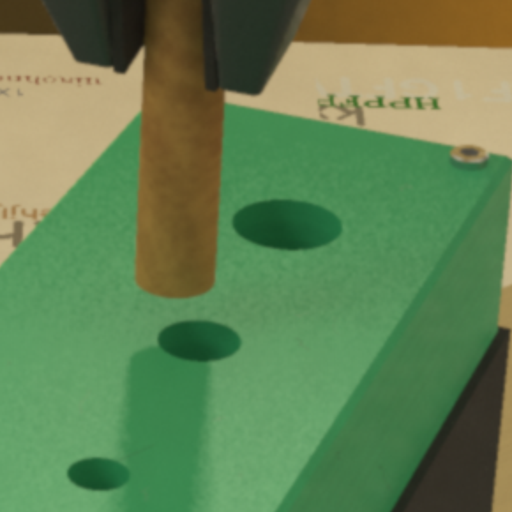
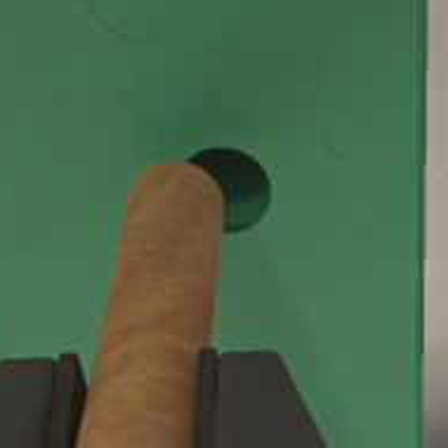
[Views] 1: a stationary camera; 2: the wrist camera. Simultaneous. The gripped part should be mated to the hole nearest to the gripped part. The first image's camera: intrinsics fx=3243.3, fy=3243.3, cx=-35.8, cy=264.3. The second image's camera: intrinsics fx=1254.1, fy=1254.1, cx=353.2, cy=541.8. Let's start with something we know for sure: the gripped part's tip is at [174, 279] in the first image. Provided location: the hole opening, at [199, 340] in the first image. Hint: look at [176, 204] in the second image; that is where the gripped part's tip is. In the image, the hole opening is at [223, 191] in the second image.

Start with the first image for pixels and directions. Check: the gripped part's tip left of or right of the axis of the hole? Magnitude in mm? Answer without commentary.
3.6 mm left

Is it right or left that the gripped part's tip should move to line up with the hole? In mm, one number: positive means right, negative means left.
3.6

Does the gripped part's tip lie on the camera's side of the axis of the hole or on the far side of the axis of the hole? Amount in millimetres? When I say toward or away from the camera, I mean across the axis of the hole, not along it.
3.8 mm to the far side

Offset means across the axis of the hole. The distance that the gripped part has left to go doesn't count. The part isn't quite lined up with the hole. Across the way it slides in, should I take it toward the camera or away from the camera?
toward
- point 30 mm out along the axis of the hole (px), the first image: [209, 135]
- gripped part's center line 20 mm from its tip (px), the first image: [181, 142]
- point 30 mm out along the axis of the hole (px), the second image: [208, 346]
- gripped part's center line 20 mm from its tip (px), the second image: [160, 309]
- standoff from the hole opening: 6.9 mm
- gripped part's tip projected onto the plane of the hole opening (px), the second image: [180, 173]
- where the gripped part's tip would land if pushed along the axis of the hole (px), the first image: [172, 325]
